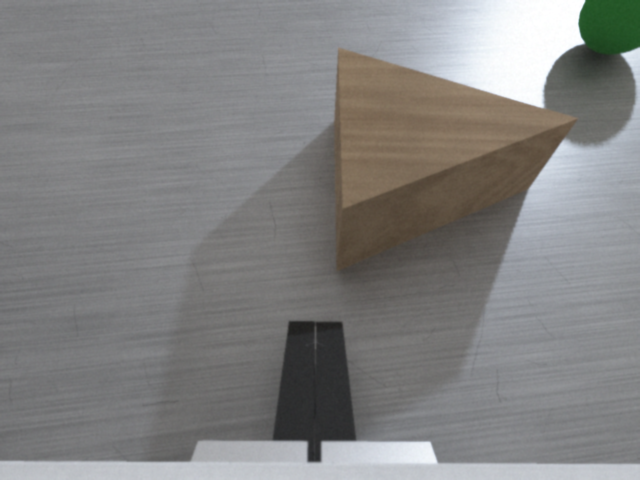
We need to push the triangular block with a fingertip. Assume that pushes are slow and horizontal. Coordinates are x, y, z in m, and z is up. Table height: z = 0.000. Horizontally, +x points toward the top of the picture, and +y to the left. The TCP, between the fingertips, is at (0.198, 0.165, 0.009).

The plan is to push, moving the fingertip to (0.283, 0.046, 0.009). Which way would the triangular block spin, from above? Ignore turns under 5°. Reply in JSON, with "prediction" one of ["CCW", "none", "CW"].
{"prediction": "none"}
